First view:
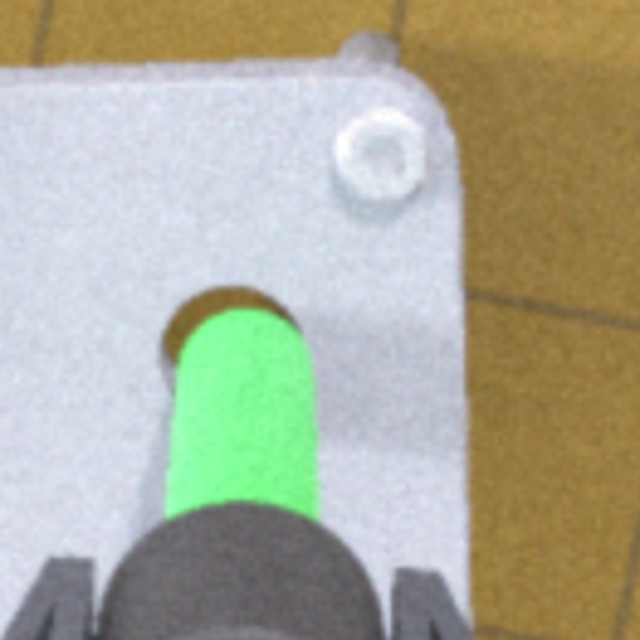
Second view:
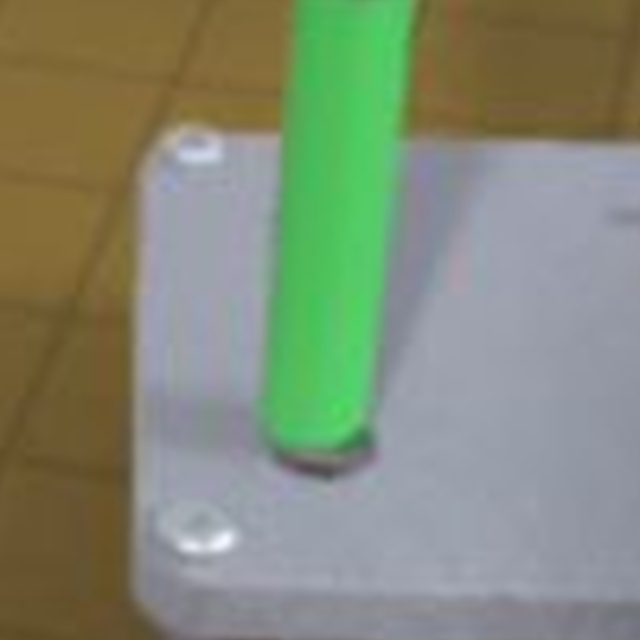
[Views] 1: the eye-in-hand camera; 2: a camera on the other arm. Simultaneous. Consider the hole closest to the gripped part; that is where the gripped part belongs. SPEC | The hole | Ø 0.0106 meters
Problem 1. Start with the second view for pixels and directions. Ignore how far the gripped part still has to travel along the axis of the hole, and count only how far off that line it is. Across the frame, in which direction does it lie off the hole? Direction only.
left

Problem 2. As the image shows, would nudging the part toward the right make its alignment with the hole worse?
No
